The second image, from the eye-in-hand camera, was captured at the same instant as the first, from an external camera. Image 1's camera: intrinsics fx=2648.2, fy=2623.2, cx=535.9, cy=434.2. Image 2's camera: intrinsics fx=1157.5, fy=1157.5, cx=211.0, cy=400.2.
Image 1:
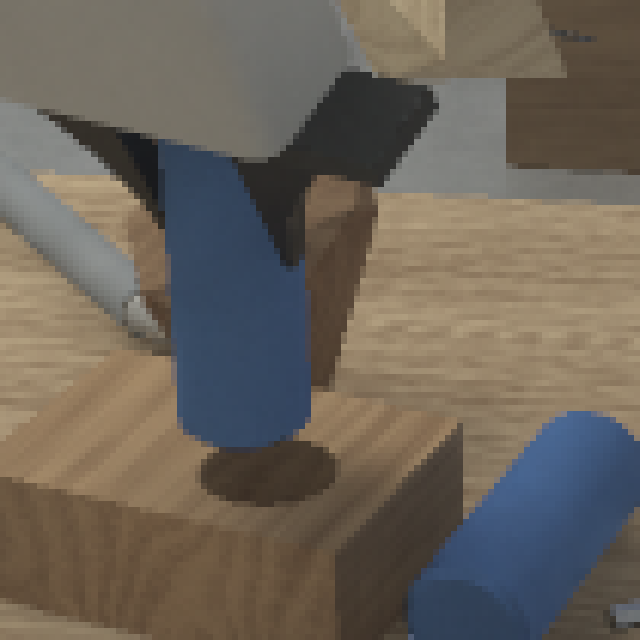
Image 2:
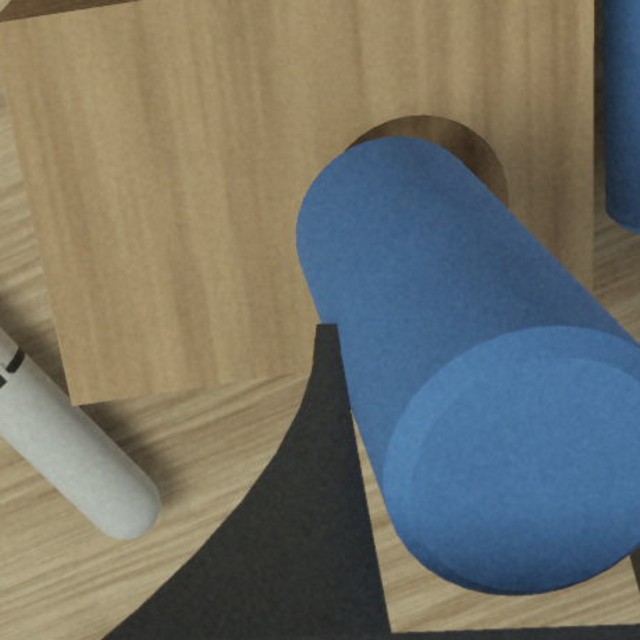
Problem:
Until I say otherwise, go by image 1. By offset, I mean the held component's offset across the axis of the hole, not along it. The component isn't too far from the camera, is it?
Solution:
Yes, it is.
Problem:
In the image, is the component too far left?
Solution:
Yes
